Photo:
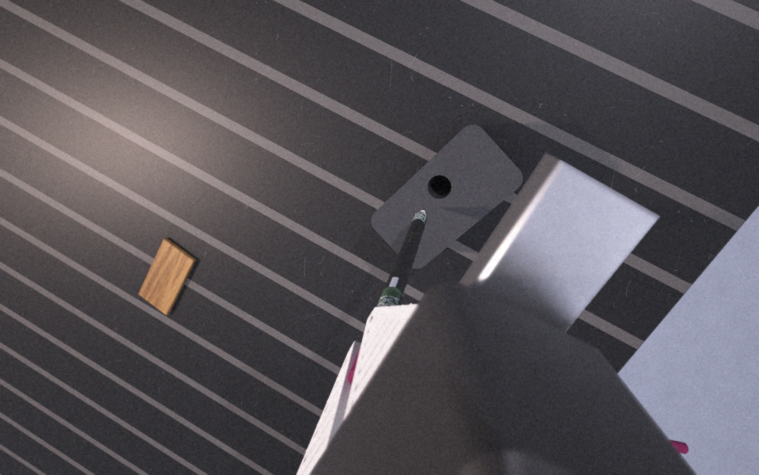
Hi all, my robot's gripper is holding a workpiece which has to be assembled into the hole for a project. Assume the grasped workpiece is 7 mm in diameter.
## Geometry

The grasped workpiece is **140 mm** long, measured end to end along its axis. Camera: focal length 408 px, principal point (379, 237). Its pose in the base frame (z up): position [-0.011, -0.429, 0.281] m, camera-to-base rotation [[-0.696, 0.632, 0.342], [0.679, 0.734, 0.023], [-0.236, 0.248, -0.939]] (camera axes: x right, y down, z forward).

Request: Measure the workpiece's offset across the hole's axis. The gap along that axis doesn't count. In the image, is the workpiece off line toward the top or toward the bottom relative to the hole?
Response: Toward the bottom

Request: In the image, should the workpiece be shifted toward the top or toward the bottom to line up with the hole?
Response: Toward the top

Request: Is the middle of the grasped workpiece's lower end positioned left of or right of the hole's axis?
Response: left

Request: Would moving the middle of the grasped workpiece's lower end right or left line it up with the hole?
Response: right

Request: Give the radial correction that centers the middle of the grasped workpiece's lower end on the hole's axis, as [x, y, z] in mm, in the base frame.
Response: [-13.5, -3.1, 0.0]

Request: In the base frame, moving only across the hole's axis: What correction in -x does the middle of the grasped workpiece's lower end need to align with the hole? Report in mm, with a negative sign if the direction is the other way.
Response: 13.5

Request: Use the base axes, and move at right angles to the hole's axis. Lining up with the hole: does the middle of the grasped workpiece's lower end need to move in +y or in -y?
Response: -y

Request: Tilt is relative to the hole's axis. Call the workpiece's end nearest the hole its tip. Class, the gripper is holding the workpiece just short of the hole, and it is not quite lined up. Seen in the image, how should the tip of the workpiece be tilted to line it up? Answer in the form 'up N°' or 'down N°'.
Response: down 7°

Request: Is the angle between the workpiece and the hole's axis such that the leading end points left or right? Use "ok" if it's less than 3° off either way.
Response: ok

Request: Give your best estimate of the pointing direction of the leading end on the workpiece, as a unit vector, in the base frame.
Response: [-0.07, -0.11, -0.99]
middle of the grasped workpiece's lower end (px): (423, 209)
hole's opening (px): (439, 187)
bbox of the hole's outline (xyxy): [427, 175, 451, 198]
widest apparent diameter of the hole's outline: 24 px
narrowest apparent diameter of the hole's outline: 23 px
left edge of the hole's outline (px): (427, 186)
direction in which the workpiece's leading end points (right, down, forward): [0.21, -0.37, 0.91]
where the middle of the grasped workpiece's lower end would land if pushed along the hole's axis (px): (425, 207)
